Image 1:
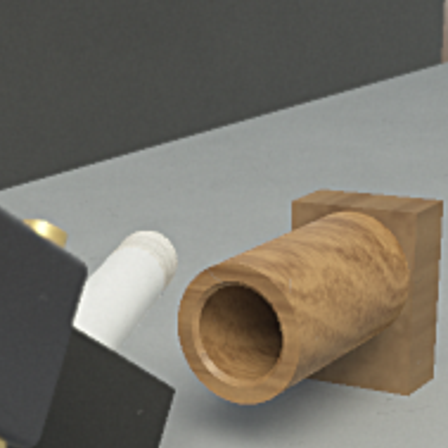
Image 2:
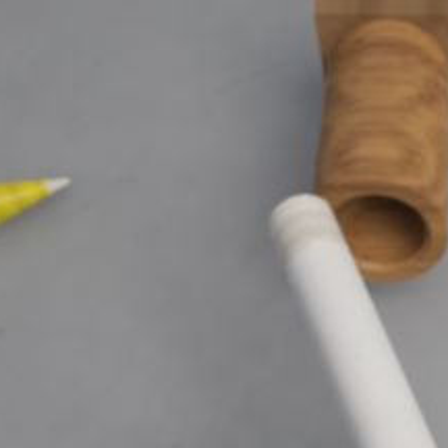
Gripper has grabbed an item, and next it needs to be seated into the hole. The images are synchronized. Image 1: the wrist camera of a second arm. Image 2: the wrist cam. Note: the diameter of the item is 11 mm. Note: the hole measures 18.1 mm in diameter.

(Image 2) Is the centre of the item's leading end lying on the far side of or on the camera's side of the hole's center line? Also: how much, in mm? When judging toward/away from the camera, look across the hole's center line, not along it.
13 mm to the camera's side
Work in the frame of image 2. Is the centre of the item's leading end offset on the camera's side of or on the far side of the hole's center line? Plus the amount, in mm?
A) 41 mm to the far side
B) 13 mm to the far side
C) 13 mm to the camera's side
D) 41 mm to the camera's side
C
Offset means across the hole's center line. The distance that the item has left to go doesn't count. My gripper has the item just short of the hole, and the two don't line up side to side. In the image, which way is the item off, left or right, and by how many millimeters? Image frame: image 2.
Left, 14 mm
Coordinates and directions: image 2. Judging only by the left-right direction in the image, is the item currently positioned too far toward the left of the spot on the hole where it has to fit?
Yes
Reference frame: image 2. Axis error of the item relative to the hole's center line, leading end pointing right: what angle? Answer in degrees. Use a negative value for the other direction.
-22
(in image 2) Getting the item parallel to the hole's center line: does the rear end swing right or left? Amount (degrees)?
22° left
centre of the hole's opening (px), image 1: (237, 334)
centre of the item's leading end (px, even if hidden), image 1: (148, 260)
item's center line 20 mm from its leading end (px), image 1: (122, 292)
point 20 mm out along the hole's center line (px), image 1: (177, 365)
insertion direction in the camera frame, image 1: [0.57, -0.39, 0.72]
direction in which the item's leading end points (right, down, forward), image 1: [0.23, -0.46, 0.86]
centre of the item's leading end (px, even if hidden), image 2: (299, 217)
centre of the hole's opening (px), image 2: (378, 234)
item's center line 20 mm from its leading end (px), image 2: (334, 303)
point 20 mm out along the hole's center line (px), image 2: (372, 317)
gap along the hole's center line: 11 mm
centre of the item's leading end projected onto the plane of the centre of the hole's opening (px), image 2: (305, 171)
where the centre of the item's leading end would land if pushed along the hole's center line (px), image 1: (182, 246)
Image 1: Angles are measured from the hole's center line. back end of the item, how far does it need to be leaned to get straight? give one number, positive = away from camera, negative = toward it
+19°
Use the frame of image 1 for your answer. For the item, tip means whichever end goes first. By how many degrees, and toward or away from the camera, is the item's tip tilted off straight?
19 degrees, away from the camera.
